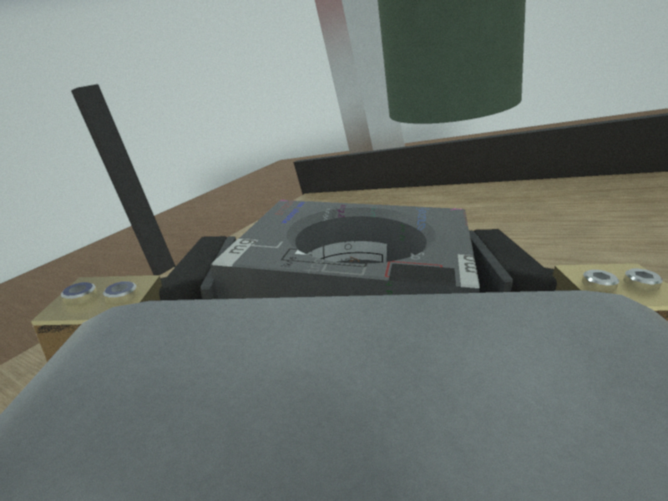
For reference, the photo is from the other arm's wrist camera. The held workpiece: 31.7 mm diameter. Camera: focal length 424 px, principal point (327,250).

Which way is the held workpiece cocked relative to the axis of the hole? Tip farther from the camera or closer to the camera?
farther

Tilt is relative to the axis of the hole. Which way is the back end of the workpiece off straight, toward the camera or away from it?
Toward the camera, by 5.3°.

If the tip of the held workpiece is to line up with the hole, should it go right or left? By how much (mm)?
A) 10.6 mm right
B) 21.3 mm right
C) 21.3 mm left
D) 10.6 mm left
C

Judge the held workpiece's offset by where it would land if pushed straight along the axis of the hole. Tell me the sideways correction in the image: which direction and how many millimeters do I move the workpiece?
Left, 21.3 mm

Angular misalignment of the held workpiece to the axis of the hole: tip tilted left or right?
right

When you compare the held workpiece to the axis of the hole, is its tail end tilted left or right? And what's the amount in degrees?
left, 7.6°

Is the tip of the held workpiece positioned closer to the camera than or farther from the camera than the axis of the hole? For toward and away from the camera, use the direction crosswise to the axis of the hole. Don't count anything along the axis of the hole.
farther

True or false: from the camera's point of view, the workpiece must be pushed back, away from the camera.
False
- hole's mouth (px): (360,231)
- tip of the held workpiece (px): (452,106)
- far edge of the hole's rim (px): (366,209)
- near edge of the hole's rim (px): (351,259)
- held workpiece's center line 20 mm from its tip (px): (449,17)
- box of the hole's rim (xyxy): [294, 209, 426, 259]
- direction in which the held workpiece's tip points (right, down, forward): [0.17, 0.87, 0.47]
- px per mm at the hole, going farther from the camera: 1.5
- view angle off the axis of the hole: 68.1°
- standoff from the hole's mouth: 28.2 mm
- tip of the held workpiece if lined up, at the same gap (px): (361,115)
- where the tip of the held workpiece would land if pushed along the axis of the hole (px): (442,212)
